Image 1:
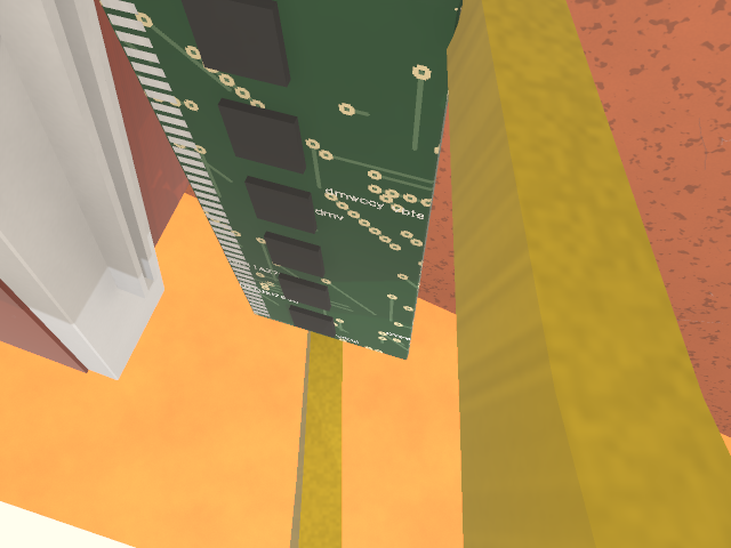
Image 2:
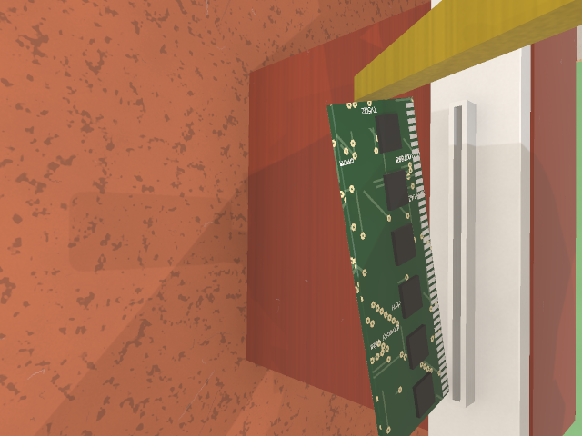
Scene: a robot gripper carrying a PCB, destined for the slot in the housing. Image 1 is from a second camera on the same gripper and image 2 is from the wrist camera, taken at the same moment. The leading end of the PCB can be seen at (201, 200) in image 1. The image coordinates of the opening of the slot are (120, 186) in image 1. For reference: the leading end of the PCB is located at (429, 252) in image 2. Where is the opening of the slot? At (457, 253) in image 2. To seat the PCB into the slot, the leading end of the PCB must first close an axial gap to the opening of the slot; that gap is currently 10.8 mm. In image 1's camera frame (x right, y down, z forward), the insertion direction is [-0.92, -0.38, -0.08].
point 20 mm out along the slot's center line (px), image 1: (253, 239)
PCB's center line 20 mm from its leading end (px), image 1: (331, 237)
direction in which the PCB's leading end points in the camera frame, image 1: [-0.95, -0.27, 0.15]
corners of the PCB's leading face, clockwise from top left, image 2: (408, 105), (414, 104), (448, 385), (443, 383)
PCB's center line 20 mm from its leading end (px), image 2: (390, 276)
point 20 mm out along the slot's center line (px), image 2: (422, 256)
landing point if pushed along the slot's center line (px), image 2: (447, 251)
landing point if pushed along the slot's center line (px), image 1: (130, 171)
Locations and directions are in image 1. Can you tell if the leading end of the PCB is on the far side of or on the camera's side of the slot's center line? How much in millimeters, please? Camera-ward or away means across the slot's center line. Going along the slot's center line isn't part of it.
1.5 mm to the far side
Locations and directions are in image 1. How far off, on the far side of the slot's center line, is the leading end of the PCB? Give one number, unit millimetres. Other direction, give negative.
1.5
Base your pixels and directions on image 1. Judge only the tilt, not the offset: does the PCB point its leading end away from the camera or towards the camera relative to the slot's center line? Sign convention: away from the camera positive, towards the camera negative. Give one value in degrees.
13.2
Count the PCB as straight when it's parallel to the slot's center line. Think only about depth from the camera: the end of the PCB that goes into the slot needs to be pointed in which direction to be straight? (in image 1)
Toward the camera
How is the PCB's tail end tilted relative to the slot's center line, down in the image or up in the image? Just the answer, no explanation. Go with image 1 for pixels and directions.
up
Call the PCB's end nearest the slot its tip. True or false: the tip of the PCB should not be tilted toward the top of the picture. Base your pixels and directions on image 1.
False
